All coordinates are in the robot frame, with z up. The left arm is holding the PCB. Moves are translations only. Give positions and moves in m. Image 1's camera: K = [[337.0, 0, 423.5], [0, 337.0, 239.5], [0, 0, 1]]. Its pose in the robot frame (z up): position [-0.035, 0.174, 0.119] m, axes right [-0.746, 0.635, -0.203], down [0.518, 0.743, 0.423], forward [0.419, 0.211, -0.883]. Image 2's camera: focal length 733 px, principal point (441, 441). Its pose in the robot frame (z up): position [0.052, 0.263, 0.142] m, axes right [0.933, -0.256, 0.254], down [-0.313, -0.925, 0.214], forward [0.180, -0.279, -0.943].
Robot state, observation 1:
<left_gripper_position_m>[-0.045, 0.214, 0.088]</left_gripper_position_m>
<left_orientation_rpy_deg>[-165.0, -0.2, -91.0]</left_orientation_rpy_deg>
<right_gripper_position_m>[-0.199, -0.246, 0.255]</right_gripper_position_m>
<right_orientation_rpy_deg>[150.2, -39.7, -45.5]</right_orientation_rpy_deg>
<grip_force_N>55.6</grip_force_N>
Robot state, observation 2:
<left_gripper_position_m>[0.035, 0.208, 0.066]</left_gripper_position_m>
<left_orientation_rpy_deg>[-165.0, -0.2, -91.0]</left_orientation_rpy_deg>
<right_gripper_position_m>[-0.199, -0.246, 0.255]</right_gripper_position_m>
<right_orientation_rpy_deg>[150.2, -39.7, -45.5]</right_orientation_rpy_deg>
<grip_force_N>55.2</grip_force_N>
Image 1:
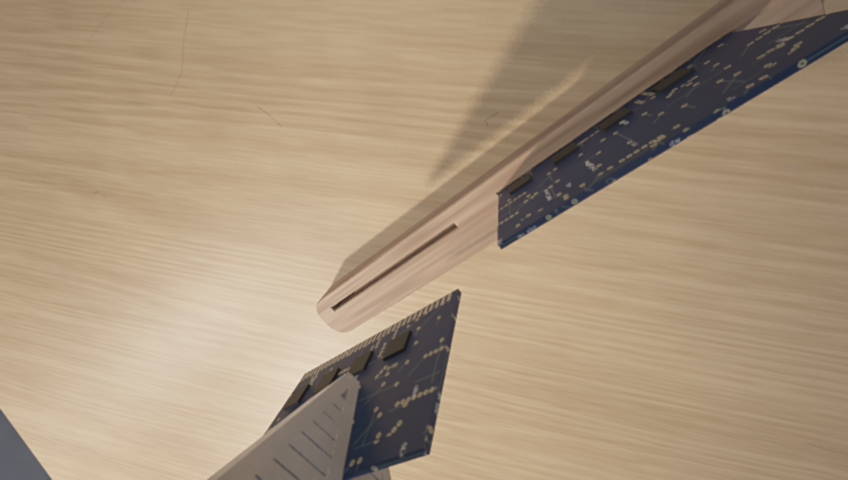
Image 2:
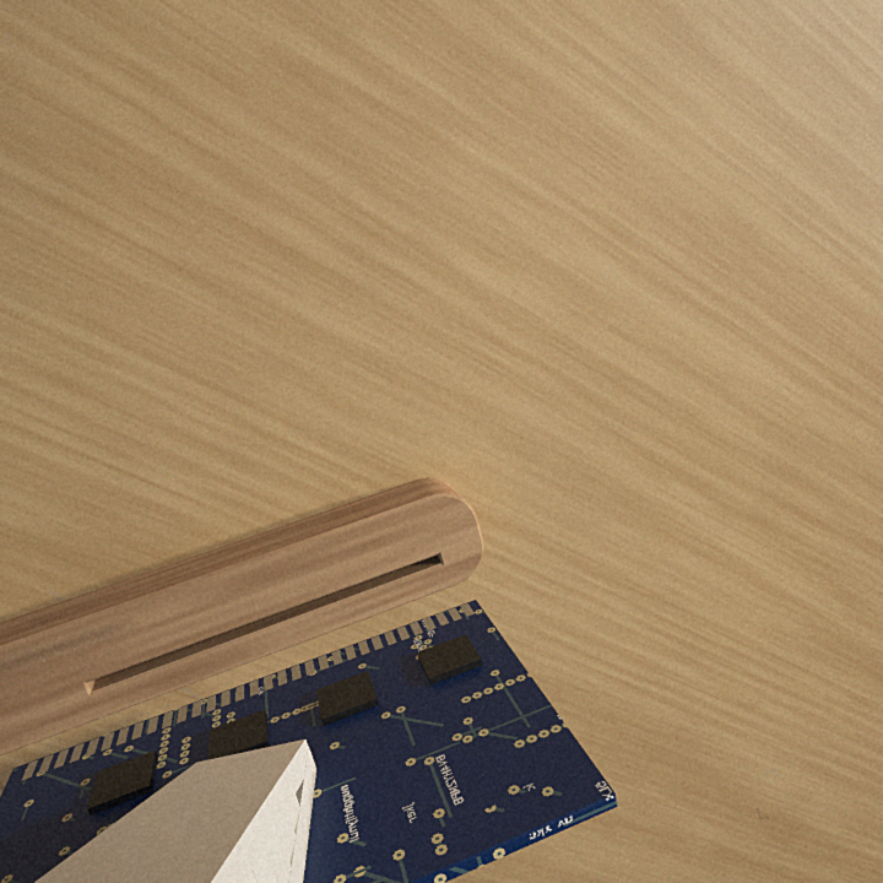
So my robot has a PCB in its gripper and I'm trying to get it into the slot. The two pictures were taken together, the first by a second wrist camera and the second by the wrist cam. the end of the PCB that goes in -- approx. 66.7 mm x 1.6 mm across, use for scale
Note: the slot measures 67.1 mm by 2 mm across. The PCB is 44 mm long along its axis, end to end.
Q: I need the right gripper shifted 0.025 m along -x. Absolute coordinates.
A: [-0.224, -0.246, 0.255]

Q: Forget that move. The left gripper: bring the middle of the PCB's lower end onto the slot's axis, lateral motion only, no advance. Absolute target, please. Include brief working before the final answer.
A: Now at [0.035, 0.208, 0.066]
Move by [0.001, -0.007, 0.000]
x: 0.035 + 0.001 = 0.036
y: 0.208 - 0.007 = 0.201
z: 0.066 + 0.000 = 0.066
=> [0.036, 0.201, 0.066]
